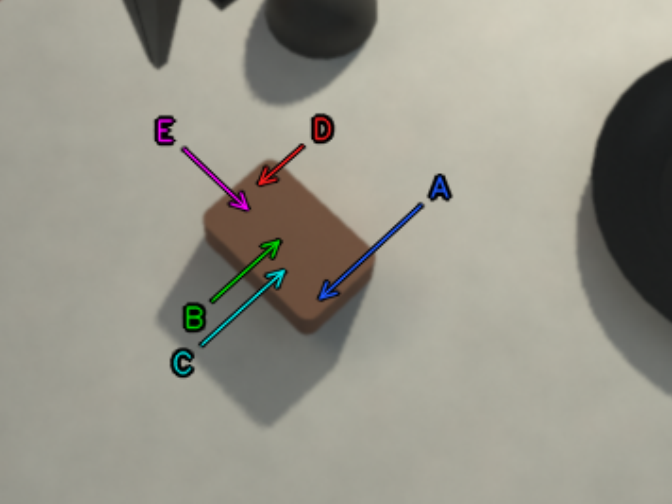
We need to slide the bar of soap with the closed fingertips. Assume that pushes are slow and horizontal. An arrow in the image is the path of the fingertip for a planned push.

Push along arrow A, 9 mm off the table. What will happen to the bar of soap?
It slides, and turns clockwise by about 35° (seen from above).
